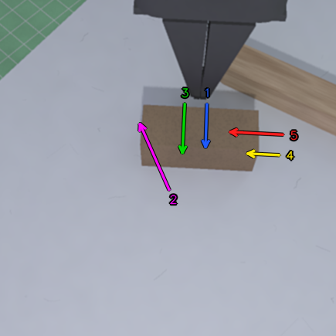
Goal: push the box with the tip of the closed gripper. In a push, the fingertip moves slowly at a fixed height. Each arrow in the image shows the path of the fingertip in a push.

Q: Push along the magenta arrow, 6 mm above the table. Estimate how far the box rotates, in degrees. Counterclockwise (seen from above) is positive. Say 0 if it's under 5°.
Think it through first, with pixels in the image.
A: The push goes from (169, 189) to (140, 124).
In the image, it goes mostly up.
The center of mass is at (198, 138). Projected to the push's height, it's at (197, 145).
The push's line passes left of the center of mass.
Pushing up, left of the center of mass, turns it clockwise.
Answer: -38
